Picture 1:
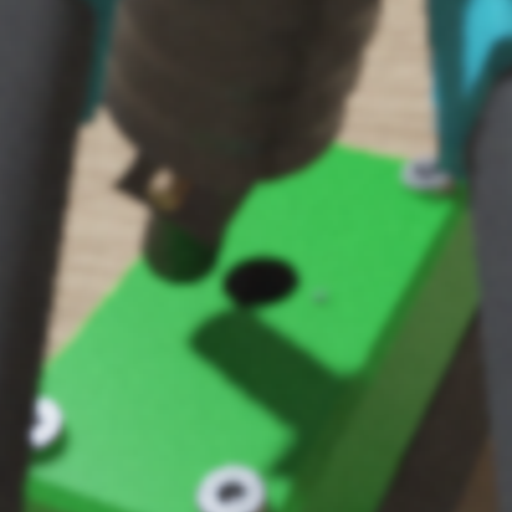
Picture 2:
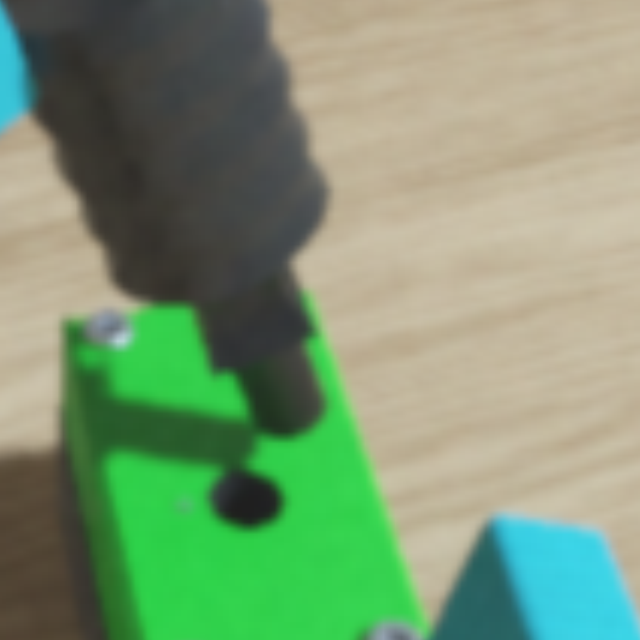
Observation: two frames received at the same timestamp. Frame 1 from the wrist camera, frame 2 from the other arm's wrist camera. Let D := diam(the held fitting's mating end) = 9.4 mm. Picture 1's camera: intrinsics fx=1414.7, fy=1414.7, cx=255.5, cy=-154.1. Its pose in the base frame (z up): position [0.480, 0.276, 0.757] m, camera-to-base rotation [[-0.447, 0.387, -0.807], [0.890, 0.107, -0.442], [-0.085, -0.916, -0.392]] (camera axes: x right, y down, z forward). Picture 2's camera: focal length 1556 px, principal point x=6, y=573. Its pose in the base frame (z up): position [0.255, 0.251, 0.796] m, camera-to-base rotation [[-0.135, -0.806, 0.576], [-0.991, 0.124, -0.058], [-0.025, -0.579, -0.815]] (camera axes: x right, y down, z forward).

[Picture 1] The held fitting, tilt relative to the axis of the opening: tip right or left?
Left
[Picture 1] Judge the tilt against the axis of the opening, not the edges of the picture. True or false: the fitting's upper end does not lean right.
false
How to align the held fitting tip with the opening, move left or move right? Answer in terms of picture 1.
Right
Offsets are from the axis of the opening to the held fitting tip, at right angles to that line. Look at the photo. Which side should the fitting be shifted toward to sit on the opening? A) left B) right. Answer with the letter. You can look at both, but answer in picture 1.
B
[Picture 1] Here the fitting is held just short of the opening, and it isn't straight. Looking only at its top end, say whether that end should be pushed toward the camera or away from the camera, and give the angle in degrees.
Away from the camera, 19°
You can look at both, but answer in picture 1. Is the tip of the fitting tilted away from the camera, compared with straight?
Yes
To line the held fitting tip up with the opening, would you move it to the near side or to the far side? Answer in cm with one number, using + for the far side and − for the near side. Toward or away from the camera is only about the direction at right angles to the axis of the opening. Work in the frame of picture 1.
+0.21
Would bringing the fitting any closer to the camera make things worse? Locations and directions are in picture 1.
Yes
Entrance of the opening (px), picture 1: x=260, y=281
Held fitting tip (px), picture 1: x=180, y=252
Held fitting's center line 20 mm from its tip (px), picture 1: x=208, y=143
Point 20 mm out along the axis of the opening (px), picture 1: x=245, y=137
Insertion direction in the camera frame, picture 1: [0.08, 0.92, 0.39]
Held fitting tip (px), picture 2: x=291, y=413
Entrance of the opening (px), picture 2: x=246, y=499
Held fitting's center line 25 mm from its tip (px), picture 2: x=228, y=259
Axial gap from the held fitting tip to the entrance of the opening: 0.73 cm
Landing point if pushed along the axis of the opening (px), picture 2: x=284, y=452
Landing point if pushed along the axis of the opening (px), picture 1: x=186, y=303
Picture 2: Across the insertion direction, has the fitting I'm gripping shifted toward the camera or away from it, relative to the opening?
It has shifted away from the camera.
